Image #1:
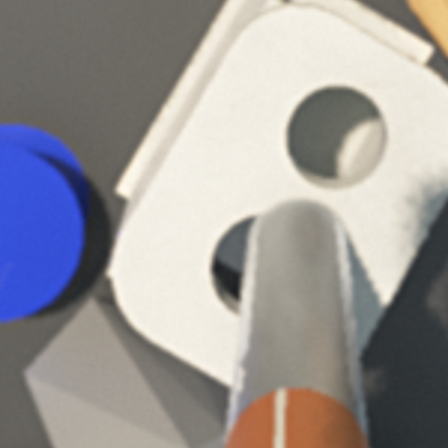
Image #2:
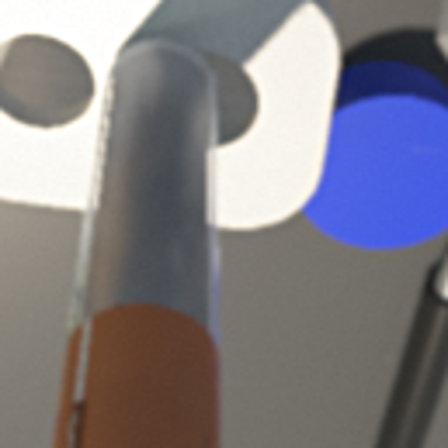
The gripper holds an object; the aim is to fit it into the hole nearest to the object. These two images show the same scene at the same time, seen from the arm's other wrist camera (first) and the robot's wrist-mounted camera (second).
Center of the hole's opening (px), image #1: (262, 267)
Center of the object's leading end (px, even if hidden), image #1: (297, 244)
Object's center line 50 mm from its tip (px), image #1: (296, 428)
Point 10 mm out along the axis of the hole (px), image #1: (264, 292)
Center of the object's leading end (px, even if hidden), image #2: (160, 82)
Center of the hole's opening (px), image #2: (201, 101)
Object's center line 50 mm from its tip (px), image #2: (144, 320)
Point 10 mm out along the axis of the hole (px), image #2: (195, 137)
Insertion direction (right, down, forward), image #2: [0.10, -0.45, 0.89]
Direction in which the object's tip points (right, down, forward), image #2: [0.01, -0.49, 0.87]
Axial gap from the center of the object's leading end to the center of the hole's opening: 1 mm
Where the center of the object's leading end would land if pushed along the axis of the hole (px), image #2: (160, 79)
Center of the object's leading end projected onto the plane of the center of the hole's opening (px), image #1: (296, 242)
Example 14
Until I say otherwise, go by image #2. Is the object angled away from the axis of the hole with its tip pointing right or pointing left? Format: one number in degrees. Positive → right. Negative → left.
-5.2
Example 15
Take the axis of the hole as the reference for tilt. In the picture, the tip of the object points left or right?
left
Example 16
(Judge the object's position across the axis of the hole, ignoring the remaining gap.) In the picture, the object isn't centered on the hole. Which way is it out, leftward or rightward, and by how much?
Leftward, 7 mm
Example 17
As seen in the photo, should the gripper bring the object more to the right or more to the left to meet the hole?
It should bring it more to the right.
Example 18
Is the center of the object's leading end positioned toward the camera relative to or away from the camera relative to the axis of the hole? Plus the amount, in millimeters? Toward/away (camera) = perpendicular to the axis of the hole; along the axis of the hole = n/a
Toward, 2 mm
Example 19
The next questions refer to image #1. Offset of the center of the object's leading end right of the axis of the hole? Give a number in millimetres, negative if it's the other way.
7
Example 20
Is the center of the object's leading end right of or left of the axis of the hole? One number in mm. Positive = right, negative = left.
7
